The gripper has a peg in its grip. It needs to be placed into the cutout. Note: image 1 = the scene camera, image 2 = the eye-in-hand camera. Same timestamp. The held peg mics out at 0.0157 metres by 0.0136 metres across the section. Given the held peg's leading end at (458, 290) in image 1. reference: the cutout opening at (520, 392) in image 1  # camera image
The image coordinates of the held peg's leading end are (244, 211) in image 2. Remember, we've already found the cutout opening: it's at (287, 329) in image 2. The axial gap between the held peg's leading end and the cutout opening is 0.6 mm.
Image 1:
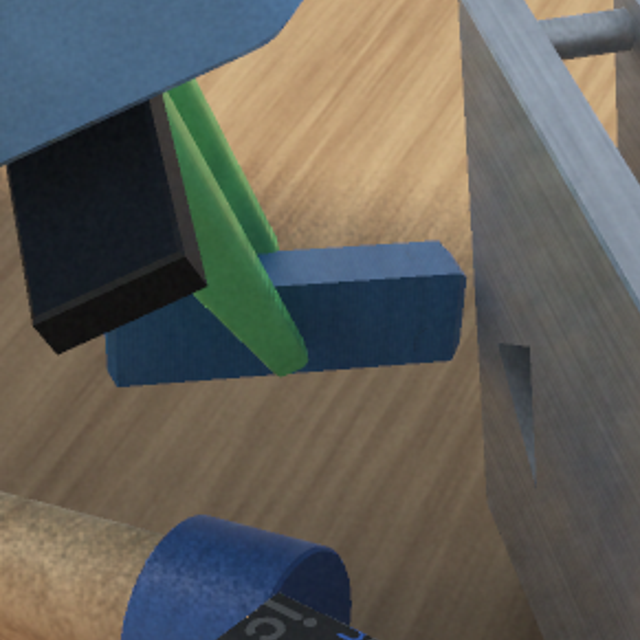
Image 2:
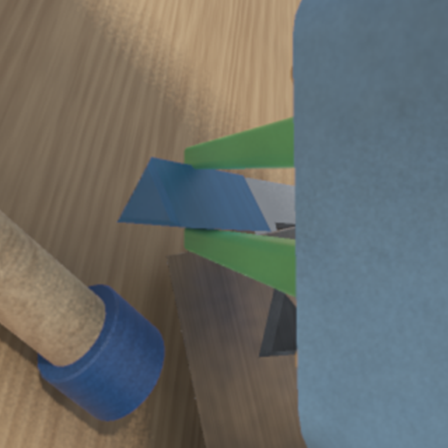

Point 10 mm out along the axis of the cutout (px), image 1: (435, 408)
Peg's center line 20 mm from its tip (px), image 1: (298, 302)
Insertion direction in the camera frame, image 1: [0.95, -0.15, 0.26]
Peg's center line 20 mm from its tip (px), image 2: (204, 207)
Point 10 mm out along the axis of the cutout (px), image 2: (267, 337)
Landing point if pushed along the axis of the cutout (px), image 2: (245, 211)
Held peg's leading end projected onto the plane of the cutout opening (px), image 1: (463, 290)
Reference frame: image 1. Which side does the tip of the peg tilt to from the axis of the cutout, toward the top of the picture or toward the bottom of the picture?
Down
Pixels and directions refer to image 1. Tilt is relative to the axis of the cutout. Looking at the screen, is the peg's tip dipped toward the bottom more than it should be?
Yes
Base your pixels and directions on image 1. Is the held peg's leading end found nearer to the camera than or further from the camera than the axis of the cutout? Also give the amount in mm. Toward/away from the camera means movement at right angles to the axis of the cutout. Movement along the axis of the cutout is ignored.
26.4 mm further
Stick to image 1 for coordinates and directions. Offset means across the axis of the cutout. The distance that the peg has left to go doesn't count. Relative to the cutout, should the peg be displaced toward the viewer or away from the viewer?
Toward the viewer
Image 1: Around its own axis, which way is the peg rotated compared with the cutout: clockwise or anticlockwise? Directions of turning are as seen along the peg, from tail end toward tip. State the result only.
Clockwise
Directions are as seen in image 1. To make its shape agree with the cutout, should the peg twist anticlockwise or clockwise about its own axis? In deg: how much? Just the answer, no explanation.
16° anticlockwise
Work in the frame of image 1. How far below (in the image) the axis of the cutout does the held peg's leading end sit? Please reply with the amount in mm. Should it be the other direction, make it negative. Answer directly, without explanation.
-13.3
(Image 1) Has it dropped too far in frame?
No
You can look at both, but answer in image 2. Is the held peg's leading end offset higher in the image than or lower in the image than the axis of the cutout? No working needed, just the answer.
Higher
